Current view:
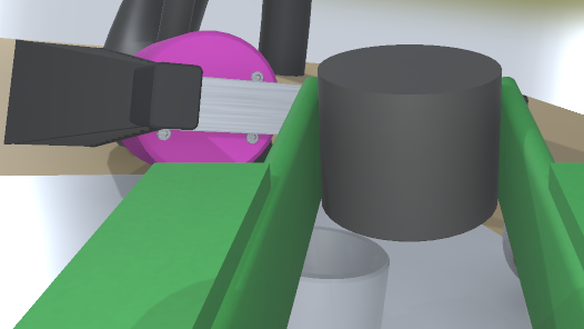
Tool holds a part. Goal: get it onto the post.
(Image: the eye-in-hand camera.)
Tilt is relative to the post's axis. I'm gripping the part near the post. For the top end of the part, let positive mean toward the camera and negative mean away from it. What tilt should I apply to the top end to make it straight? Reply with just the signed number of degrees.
-10
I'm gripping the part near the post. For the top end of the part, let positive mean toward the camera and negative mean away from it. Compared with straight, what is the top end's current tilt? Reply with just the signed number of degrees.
10
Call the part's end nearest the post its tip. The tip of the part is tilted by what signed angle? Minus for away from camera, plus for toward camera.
-10°
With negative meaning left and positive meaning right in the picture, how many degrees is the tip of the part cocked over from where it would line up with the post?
8°
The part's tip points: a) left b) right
b
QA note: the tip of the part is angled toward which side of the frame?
Right
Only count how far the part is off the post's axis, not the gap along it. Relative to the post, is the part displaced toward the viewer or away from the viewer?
Away from the viewer
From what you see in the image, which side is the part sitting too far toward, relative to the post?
The right
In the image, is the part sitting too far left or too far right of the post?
Right
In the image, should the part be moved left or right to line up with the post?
Left
